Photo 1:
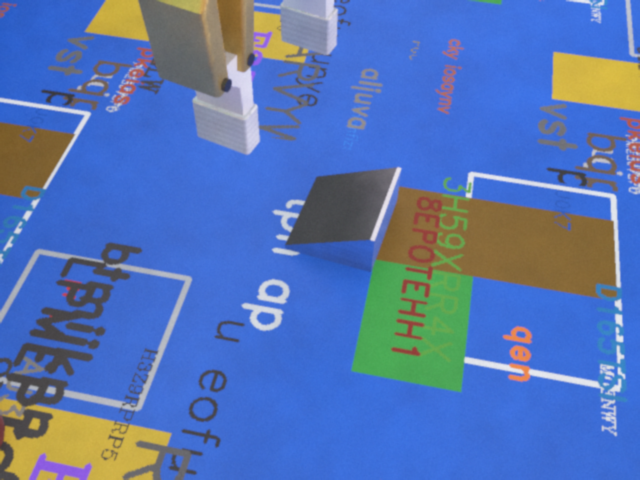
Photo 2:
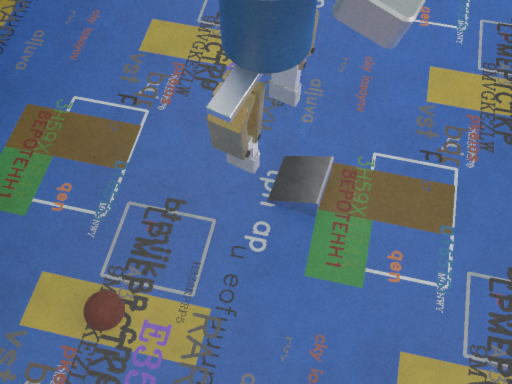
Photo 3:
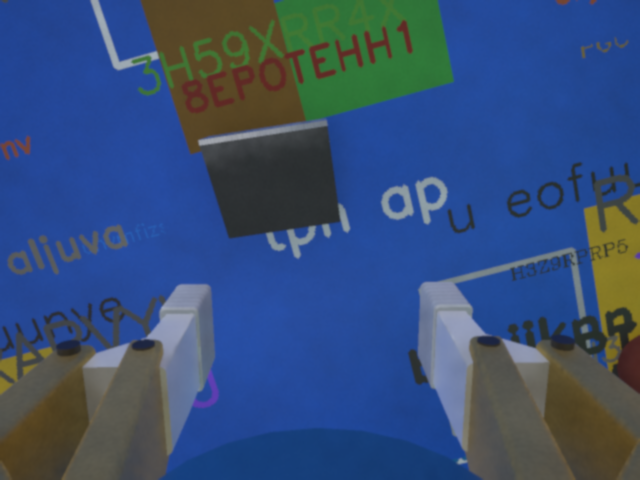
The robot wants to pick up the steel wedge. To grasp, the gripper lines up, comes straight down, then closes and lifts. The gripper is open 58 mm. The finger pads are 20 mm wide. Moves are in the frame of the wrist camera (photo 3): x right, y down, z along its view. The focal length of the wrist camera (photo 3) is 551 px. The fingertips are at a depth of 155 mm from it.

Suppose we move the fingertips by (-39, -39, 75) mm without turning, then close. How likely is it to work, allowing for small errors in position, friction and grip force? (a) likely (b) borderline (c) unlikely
c
